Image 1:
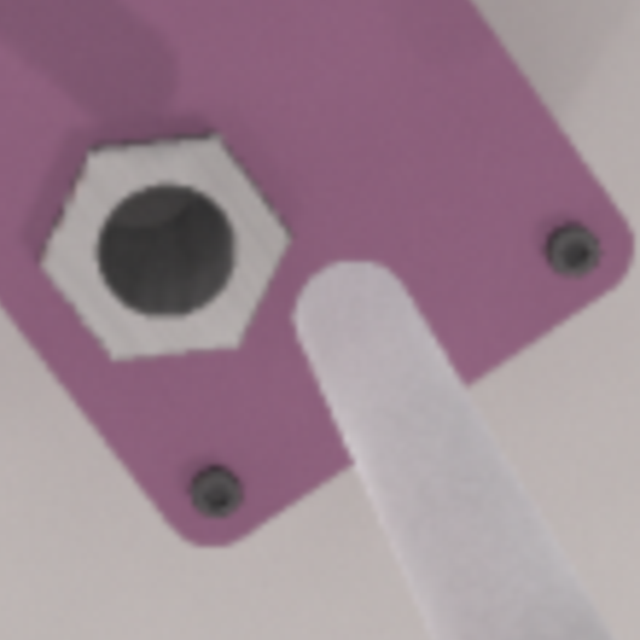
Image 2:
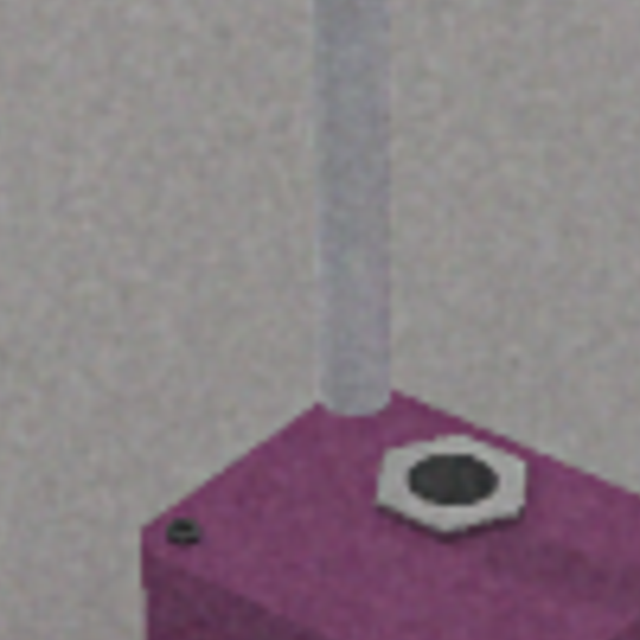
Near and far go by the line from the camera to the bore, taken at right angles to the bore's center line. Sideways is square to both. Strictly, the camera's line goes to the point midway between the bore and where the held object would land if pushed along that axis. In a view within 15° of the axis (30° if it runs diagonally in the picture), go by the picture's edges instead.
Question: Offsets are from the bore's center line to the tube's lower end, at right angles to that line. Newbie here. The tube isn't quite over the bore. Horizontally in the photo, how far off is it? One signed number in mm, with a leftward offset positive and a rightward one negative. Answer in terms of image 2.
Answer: +13.0 mm

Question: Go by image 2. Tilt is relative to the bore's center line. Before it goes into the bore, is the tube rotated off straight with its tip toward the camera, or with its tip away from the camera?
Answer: It's rotated with its tip toward the camera.

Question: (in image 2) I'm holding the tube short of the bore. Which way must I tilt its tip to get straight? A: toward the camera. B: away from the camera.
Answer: B

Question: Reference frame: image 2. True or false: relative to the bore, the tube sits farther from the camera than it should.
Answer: False

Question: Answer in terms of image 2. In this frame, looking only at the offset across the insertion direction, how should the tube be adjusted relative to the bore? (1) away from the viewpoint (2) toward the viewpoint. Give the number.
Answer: 1

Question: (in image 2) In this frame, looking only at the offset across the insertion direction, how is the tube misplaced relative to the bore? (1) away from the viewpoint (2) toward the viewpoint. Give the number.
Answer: 2
